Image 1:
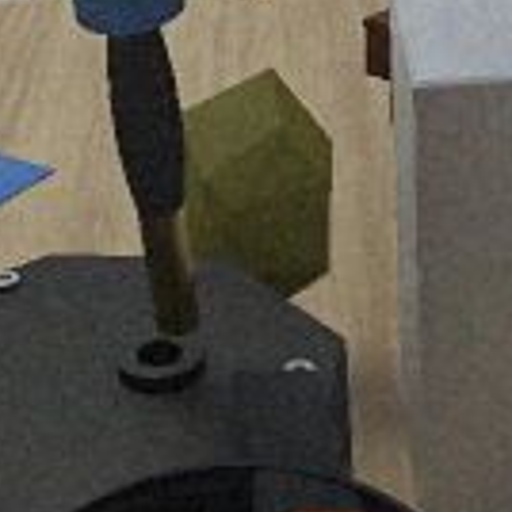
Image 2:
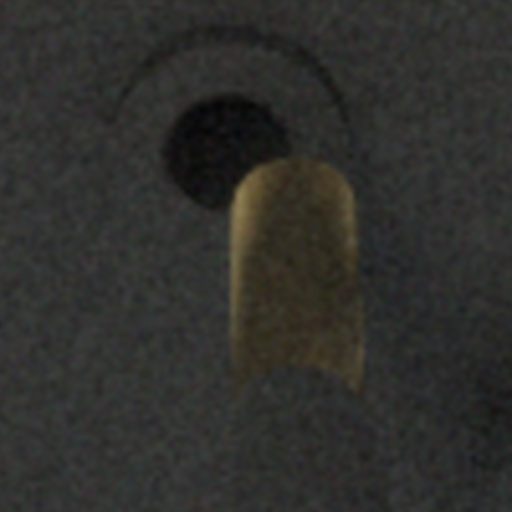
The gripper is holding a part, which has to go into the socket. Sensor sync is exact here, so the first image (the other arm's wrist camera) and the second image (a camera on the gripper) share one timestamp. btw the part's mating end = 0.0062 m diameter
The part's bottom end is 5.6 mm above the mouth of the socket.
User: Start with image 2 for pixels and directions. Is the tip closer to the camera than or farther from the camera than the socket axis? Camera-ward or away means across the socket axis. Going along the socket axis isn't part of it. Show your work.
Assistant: Image 2: tip at (294, 208), socket at (229, 157)
Image 1: tip at (178, 322), socket at (159, 352)
Let g be the gap along the axis, d the offset away from image 2's camera, and s the offset to the right in image 2
s ≈ 3.4 mm
In image 2 it looks 2.4 mm out along the axis: 0.33 g + 0.94 d - 0.02 s = 2.4
In image 1 it looks 3.8 mm out along the axis: 0.84 g - 0.52 d - 0.16 s = 3.8
Solving: g = 5.6 mm, d = 0.7 mm
Answer: Farther
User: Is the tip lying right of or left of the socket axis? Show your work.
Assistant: Tip at (294, 208), socket at (229, 157)
Gap along the axis ≈ 5.6 mm
Pushed straight in, it lands at (294, 171)
Its miss has a component of 65.6 px right
Scale that way ≈ 19.35 px/mm
Offset = 65.6 / 19.35 = 3.4 mm
Answer: Right
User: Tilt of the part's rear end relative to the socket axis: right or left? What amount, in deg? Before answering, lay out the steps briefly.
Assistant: Tip at (294, 208)
20 mm back along its center line: (298, 418)
If it were straight, that would be at (293, 356)
The difference has a component of 7.0 px right
At about 21.5 px/mm, that's 7.0 / 21.5 = 0.3 mm
Its rear end leans asin(0.3 / 20) = 1° that way, so its tip points left
Answer: Right, 1°
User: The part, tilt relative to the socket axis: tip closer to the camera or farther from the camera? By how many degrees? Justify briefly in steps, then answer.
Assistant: If it were straight, the part would be seen about 20° from end-on
It's seen about 29° from end-on
Its rear end leans 29 - 20 = 9° farther from the camera, so its tip points closer to the camera
Answer: Closer, 9°
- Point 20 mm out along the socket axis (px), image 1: (143, 227)
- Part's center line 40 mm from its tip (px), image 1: (140, 73)
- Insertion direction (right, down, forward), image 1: [0.12, 0.88, 0.45]
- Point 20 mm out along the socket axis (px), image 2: (222, 297)
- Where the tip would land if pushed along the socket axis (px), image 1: (181, 356)
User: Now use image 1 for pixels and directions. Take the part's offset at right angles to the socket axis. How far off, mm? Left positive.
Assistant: -3.1 mm
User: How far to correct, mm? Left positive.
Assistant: 3.1 mm
